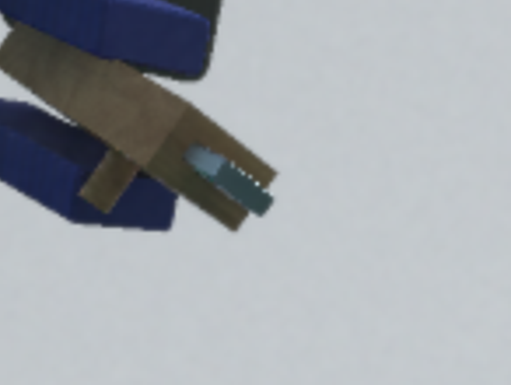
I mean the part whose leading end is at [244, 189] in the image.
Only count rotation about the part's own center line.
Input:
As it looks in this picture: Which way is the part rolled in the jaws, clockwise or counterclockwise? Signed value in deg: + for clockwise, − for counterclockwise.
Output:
+26
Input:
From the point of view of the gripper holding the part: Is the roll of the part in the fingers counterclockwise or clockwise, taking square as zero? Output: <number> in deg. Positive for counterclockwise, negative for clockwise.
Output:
+26
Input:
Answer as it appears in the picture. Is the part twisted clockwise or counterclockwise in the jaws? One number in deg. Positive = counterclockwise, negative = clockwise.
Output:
-26
